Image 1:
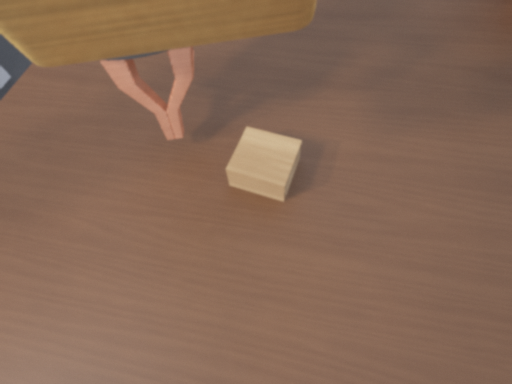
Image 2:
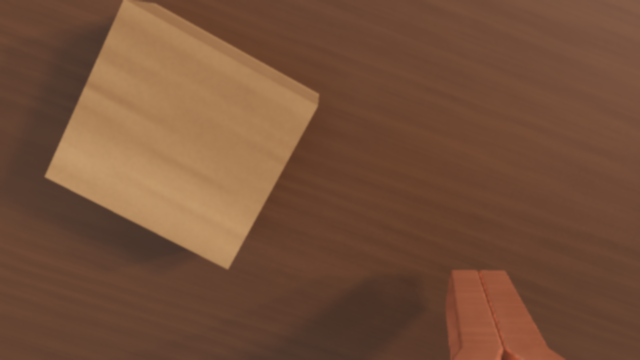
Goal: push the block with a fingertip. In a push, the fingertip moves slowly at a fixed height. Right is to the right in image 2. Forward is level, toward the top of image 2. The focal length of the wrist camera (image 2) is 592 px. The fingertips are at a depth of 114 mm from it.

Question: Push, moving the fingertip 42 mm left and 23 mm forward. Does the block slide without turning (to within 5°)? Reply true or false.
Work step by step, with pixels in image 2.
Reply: The push goes from (474, 289) to (255, 175).
In image 2, it goes mostly left.
The center of mass is at (190, 132). Projected to the push's height, it's at (184, 137).
The push's line passes through the center of mass.
Pushing left, through the center of mass, slides it with almost no turn.
Answer: true

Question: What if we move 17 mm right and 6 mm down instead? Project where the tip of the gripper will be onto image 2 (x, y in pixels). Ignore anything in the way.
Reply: (552, 277)

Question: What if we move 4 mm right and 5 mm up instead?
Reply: (501, 299)
